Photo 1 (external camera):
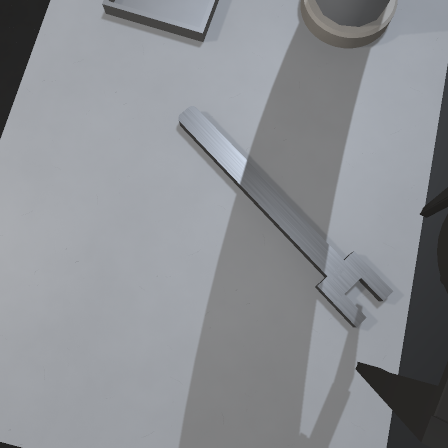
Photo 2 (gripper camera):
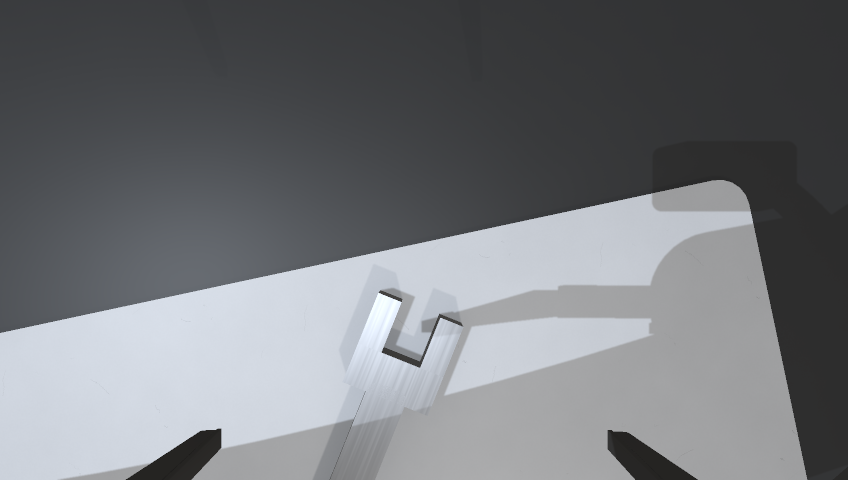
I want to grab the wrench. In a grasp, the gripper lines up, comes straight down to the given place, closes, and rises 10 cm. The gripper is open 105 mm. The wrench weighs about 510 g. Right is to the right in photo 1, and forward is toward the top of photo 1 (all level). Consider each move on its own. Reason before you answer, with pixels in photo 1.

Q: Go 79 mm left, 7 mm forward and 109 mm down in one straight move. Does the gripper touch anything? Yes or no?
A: Path of the gripper's tip: (393, 287) to (258, 288)
Height above the table: 107 mm to -2 mm
After 118 mm, a finger hits the wrench at (297, 230).
Answer: Yes

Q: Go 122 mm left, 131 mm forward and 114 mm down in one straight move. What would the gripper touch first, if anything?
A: Path of the gripper's tip: (393, 287) to (209, 155)
Height above the table: 107 mm to -6 mm
After 200 mm, a finger hits the table at (193, 211).
Answer: The table

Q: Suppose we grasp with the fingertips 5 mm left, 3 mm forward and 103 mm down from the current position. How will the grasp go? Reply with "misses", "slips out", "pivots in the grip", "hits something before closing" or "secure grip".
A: Open fingertips: (320, 349) and (369, 238)
Their height above the table: 4 mm
Way in: clear.
The fingers overlap it by 8 mm from their tips.
Width at the pads: 49 mm
Once gripped, the pads press on it about 25° from head-on.
Weight: about 510 g
Center of mass: (283, 216), 82 mm horizontally from the middle of where it's gripped
That's more twist than the pads can resist.
Answer: pivots in the grip

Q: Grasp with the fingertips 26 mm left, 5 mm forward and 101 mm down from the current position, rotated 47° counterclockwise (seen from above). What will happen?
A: Open fingertips: (297, 233) and (345, 349)
Their height above the table: 6 mm
Way in: a finger hits the wrench at (295, 233).
Answer: A finger hits the wrench on the way in.

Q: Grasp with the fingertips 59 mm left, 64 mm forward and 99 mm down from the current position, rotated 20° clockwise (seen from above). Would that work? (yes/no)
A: Open fingertips: (238, 263) and (322, 182)
Their height above the table: 8 mm
Way in: clear.
The fingers overlap it by 4 mm from their tips.
Width at the pads: 19 mm
Once gripped, the pads press on it head-on.
Weight: about 510 g
Center of mass: (283, 216), 3 mm horizontally from the middle of where it's gripped
The pads can hold that.
Answer: yes

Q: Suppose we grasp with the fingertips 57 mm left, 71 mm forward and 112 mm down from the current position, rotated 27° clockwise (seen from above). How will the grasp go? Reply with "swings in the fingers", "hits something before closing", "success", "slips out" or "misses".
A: Open fingertips: (234, 252) and (325, 184)
Their height above the table: -5 mm
Way in: a finger hits the table at (325, 180).
Answer: hits something before closing

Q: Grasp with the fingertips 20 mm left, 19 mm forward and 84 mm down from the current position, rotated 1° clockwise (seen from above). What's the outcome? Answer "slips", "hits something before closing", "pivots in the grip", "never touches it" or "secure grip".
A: Open fingertips: (304, 329) and (357, 216)
Their height above the table: 23 mm
Way in: clear.
Between the pads: nothing. They close 11 mm short of it.
Answer: never touches it
